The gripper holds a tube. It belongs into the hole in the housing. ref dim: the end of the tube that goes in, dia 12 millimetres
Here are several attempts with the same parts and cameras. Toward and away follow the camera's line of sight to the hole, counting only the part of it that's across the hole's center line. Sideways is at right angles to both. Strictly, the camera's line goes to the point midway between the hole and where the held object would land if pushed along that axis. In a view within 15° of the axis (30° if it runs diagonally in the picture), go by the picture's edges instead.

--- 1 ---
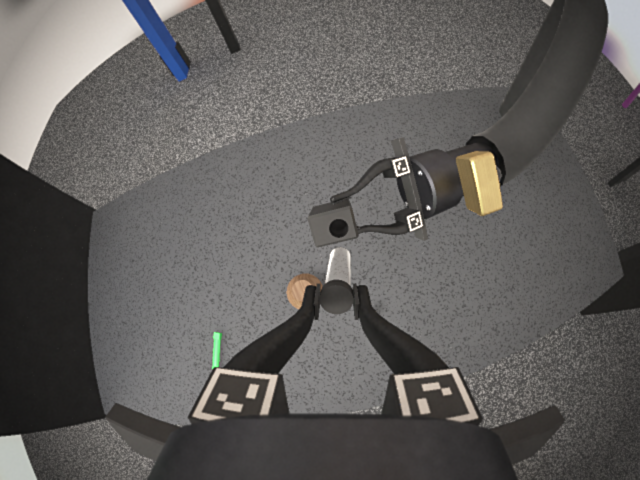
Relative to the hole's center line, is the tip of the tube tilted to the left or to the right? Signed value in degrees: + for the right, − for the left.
3
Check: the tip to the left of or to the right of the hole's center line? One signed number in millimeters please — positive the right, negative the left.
0.2
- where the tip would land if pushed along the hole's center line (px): [339, 233]
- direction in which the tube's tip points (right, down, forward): [0.10, -0.30, 0.95]

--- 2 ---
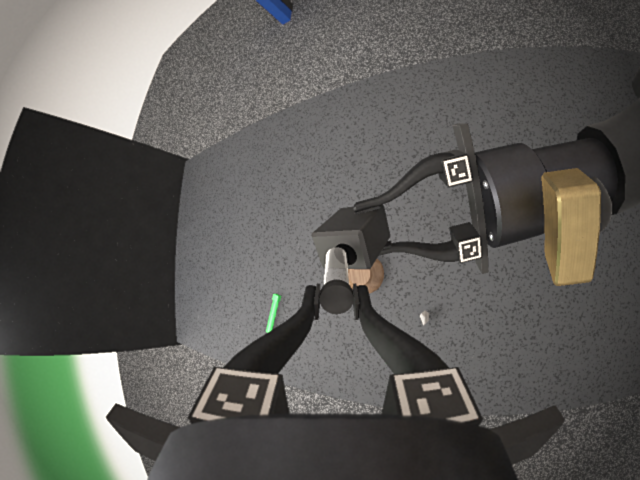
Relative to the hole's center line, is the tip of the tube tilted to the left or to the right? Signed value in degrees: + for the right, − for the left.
-14
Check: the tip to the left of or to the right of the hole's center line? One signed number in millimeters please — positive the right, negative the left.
-3.5
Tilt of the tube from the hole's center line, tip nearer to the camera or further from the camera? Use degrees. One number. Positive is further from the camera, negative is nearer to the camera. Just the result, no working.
27
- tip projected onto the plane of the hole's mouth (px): [338, 253]
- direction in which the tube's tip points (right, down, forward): [0.06, -0.30, 0.95]

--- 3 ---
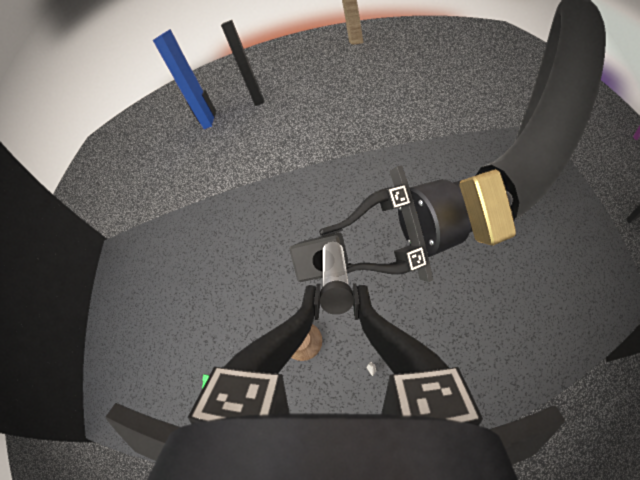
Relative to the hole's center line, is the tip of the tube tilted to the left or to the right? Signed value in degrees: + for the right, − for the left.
-7
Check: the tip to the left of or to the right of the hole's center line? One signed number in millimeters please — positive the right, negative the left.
8.4
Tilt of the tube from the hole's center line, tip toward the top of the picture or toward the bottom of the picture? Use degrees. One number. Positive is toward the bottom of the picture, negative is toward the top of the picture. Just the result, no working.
-18
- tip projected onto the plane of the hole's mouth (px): [335, 246]
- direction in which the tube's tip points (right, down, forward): [0.01, -0.38, 0.92]

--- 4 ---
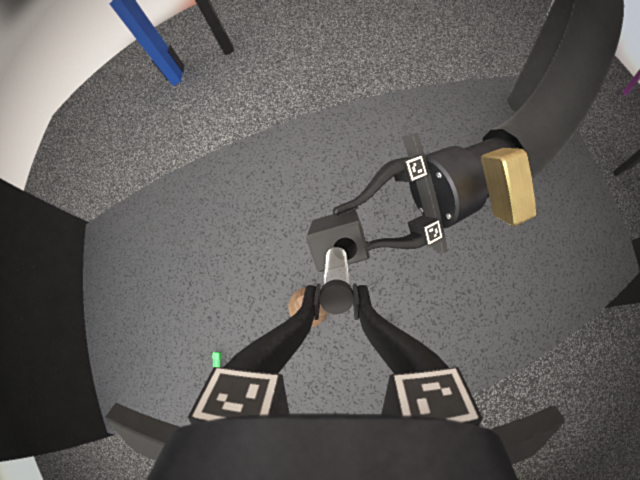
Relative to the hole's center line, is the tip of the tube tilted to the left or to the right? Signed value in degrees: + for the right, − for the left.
0
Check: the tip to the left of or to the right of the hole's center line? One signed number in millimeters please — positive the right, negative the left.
-5.6
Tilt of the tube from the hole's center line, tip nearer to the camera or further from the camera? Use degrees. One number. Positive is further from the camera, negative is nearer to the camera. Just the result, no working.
0
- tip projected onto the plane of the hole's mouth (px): [336, 251]
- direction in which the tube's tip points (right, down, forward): [0.06, -0.30, 0.95]

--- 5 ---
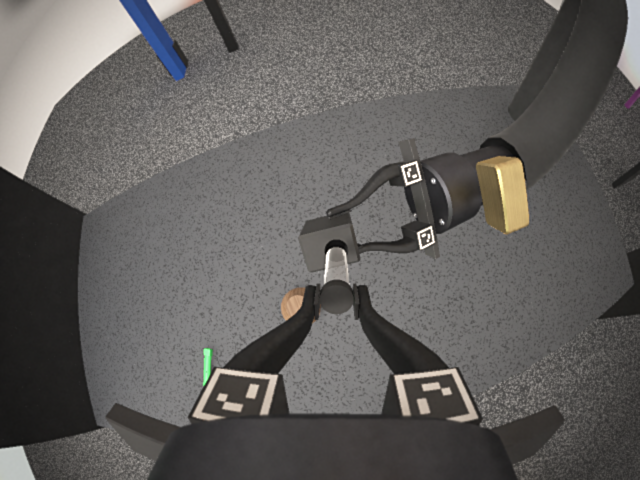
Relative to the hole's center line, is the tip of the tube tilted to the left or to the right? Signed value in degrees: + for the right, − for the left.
0
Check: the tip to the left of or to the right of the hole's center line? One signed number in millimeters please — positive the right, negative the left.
0.0
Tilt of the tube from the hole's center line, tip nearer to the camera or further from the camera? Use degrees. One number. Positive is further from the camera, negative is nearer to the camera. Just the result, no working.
0
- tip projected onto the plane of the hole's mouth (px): [336, 250]
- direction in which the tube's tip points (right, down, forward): [0.06, -0.30, 0.95]

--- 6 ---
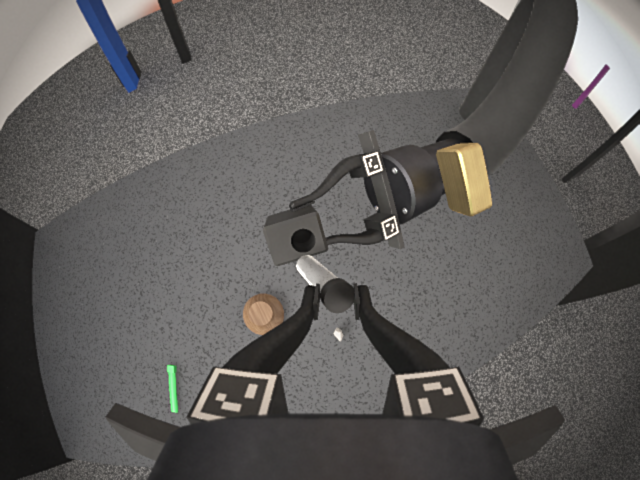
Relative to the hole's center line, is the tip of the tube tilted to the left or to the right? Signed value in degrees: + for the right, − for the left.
-12
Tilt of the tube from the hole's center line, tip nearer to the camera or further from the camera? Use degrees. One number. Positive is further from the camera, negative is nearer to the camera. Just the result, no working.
0
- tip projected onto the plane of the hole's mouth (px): [304, 259]
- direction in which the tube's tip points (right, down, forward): [-0.33, -0.19, 0.92]

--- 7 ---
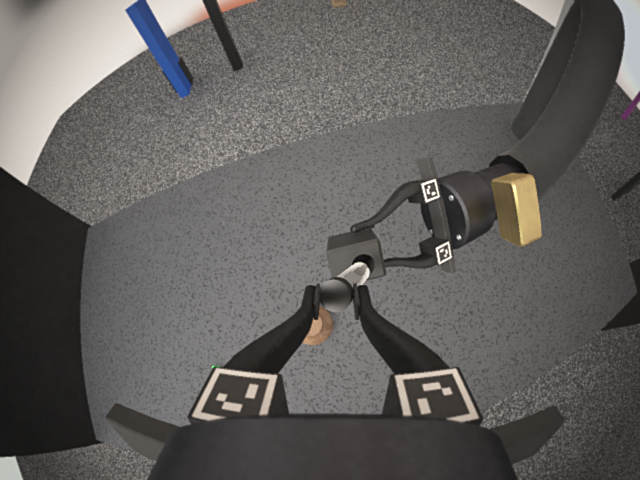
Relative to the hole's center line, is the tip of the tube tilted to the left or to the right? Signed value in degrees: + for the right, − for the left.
14
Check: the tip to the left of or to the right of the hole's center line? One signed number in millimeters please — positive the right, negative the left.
-3.3
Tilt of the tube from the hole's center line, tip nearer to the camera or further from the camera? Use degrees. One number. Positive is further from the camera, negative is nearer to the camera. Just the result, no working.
13
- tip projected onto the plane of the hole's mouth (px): [358, 265]
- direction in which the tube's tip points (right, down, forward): [0.35, -0.08, 0.93]

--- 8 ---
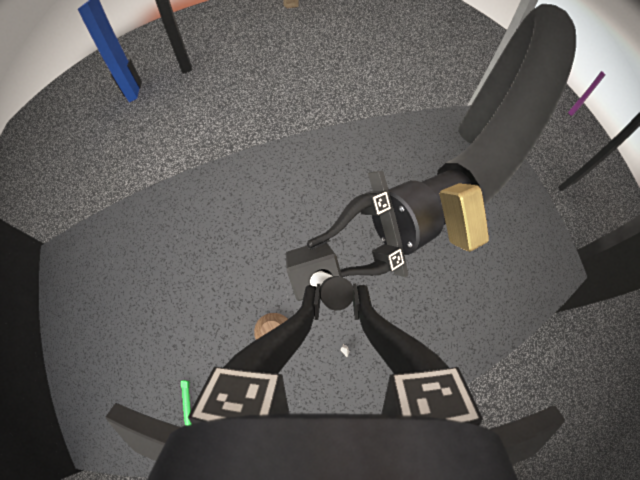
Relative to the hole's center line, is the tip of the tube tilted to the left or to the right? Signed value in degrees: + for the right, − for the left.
-6
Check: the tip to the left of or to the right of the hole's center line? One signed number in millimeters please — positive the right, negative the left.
-2.0
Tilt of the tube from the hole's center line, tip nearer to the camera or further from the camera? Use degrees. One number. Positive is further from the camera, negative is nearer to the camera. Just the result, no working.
15
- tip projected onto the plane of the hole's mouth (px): [315, 270]
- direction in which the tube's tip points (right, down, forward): [-0.14, 0.05, 0.99]
